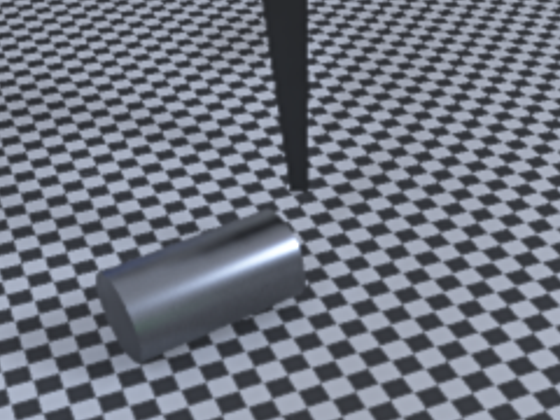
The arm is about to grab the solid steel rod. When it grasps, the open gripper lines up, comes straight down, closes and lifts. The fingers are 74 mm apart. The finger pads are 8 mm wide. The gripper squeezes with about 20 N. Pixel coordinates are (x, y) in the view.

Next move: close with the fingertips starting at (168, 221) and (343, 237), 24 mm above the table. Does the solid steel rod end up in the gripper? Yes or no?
No
